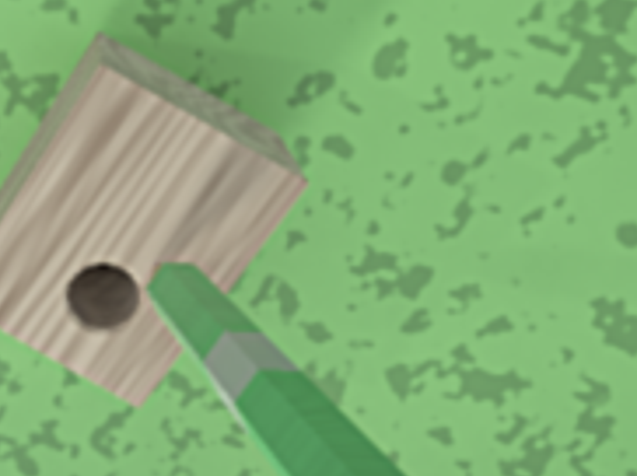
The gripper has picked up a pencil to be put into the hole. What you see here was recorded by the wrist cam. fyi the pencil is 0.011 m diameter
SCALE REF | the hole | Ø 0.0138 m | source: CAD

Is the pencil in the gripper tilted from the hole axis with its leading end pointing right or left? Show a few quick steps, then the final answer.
Leading end at (156, 266)
50 mm back along its center line: (234, 356)
If it were straight, that would be at (177, 389)
The difference has a component of 60.3 px right
At about 7.15 px/mm, that's 60.3 / 7.15 = 8.4 mm
Its back end leans asin(8.4 / 50) = 10° that way, so its leading end points left
Final answer: Left
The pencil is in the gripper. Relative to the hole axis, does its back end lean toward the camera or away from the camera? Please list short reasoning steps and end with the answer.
Leading end at (156, 266)
50 mm back along its center line: (234, 356)
If it were straight, that would be at (177, 389)
The difference has a component of 26.8 px toward the camera
At about 6.17 px/mm, that's 26.8 / 6.17 = 4.3 mm
Its back end leans asin(4.3 / 50) = 5° that way, so its leading end points away from the camera
Final answer: Toward
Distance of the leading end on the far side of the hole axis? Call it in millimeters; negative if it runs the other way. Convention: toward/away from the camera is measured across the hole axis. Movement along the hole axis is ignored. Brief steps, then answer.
Leading end at (156, 266), hole at (103, 297)
Gap along the axis ≈ 0.2 mm
Pushed straight in, it lands at (156, 265)
Its miss has a component of 27.5 px toward the camera
Scale that way ≈ 4.88 px/mm
Offset = 27.5 / 4.88 = 5.6 mm
Final answer: -5.6
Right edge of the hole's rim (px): (140, 294)
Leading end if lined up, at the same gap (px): (103, 298)
